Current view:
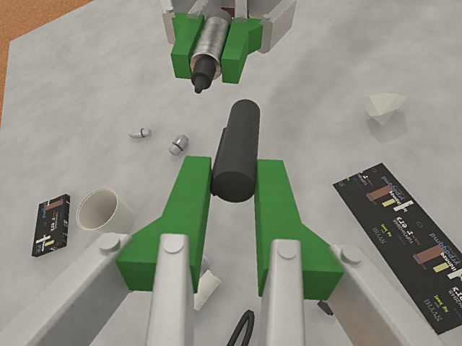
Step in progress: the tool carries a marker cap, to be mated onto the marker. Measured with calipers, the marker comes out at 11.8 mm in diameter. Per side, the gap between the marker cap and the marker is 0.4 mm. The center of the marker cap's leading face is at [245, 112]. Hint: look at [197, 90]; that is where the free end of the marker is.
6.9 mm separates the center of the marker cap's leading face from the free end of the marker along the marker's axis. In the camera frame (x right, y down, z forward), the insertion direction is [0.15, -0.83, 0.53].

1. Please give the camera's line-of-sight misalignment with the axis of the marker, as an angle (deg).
43

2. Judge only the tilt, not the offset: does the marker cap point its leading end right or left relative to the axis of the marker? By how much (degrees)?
2° right

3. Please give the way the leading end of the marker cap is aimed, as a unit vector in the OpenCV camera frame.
[0.12, -0.64, 0.76]

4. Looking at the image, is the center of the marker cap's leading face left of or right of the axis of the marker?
right

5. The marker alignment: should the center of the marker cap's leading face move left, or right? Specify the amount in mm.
25.2 mm left

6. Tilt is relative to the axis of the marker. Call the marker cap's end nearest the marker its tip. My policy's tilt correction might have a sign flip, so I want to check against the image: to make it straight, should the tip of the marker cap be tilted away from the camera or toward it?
The tip should be tilted toward the camera.

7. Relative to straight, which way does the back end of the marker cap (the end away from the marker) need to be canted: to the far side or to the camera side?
Far side

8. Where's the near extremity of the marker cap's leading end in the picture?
[249, 99]

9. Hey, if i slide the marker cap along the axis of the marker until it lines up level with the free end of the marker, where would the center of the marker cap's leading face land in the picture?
[247, 103]

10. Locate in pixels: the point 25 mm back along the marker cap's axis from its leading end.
[240, 140]

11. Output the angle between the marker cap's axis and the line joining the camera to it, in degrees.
27
